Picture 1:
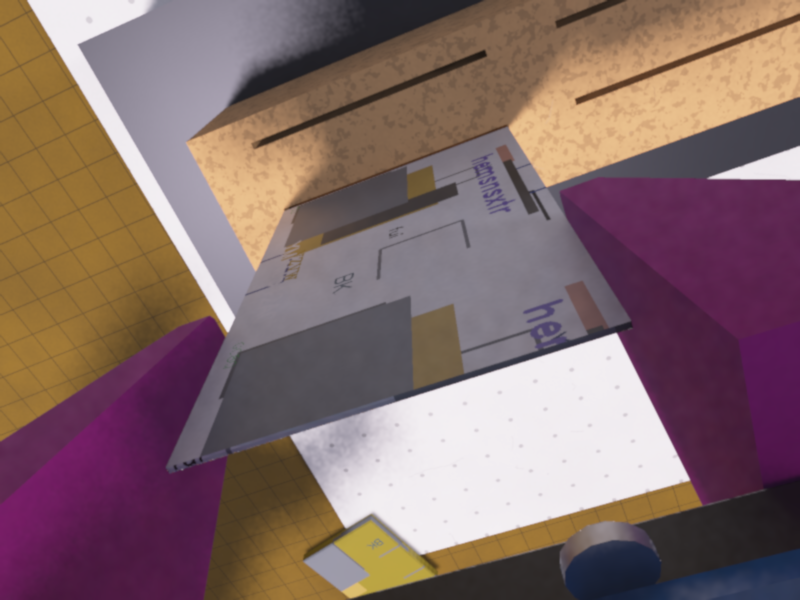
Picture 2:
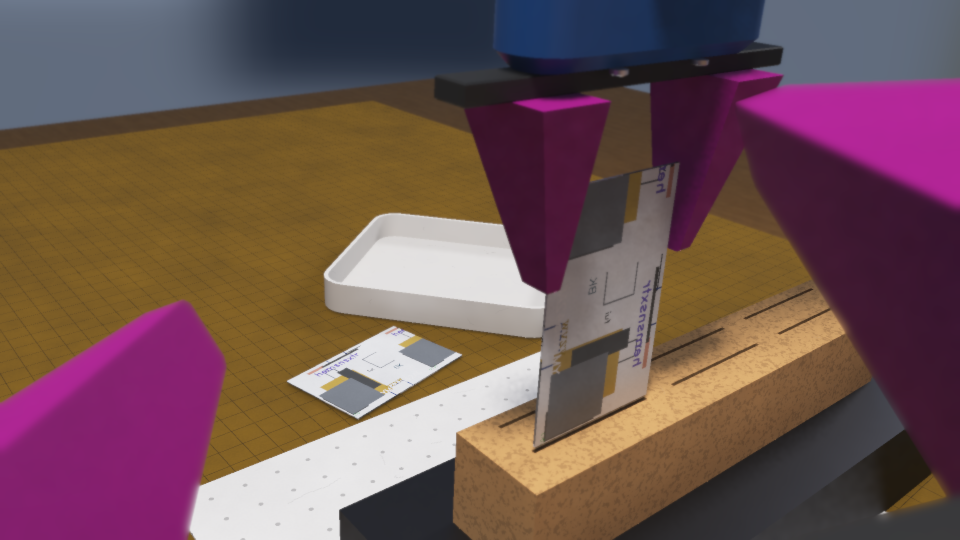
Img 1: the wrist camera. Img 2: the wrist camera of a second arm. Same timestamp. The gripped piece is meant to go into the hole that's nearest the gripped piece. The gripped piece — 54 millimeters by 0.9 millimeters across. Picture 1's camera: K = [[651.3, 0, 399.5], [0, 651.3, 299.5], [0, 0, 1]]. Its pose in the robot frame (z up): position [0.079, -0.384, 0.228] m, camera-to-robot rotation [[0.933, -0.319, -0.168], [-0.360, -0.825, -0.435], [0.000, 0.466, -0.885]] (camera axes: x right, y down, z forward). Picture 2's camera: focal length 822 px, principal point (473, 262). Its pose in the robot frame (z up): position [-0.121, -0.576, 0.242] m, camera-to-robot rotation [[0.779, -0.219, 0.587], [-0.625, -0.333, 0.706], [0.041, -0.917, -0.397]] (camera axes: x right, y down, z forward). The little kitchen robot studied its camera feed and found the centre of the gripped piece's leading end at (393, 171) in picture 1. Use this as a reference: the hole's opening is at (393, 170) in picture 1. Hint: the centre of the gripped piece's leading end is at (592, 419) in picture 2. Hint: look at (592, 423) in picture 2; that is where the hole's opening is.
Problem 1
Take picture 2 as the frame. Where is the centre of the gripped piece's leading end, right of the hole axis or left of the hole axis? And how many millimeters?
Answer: 0.2 mm left
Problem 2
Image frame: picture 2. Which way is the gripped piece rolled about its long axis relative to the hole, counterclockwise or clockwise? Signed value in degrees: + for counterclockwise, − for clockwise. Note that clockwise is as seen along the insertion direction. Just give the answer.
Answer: 0
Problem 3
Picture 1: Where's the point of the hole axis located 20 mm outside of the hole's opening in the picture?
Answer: (392, 199)
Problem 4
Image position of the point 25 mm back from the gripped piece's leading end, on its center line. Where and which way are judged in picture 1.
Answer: (391, 209)
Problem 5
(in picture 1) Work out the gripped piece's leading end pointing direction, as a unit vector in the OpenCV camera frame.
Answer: [0.00, -0.47, 0.89]
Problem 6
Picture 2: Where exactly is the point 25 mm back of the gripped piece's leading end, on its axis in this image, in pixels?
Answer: (600, 354)
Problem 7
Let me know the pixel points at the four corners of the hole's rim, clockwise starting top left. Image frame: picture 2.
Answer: (533, 449), (642, 397), (645, 399), (536, 452)
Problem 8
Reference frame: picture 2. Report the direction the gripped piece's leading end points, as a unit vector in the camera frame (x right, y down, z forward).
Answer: [-0.04, 0.92, 0.40]
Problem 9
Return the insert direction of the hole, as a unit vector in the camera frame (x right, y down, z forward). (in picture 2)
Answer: [-0.04, 0.92, 0.40]
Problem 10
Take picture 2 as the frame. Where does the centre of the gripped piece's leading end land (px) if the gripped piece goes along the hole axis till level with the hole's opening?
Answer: (592, 423)
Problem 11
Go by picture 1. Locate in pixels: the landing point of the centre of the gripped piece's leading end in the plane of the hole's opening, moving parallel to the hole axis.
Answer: (393, 169)
